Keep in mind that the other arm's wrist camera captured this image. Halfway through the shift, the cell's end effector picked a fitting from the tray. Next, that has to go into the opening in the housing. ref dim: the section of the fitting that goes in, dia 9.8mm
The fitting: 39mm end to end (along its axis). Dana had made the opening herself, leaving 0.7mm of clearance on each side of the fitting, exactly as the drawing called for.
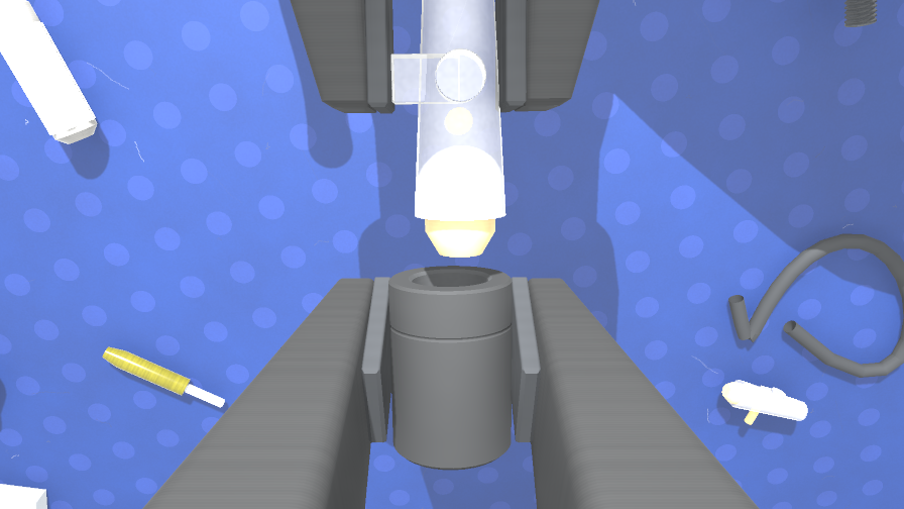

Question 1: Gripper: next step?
Shift the fitting 1.5 mm left and 2.9 mm to the far side. Then push it straight in.

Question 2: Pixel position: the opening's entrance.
(450, 277)

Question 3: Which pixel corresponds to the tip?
(460, 253)

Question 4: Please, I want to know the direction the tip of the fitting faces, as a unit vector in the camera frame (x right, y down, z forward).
[0.01, 0.98, 0.18]

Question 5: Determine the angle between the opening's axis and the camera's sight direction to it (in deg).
78

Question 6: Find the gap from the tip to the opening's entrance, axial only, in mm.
4.1

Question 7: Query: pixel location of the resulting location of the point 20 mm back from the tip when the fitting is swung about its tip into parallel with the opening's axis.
(459, 107)

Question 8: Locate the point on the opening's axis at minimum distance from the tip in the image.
(449, 249)

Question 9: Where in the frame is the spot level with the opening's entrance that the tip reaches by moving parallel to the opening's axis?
(460, 281)
